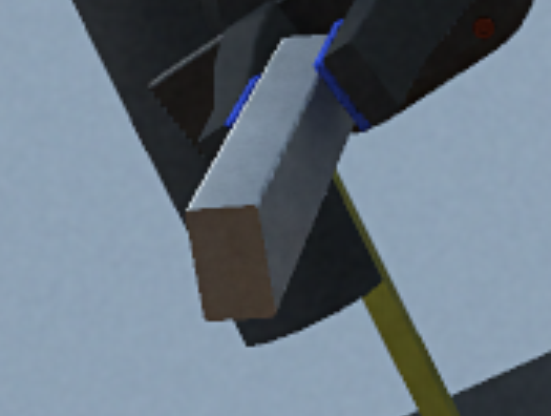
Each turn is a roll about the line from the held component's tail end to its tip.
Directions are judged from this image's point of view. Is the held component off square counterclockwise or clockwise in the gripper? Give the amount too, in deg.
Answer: clockwise, 29°
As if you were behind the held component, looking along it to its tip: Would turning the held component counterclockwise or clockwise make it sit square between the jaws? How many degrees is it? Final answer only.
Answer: clockwise, 29°
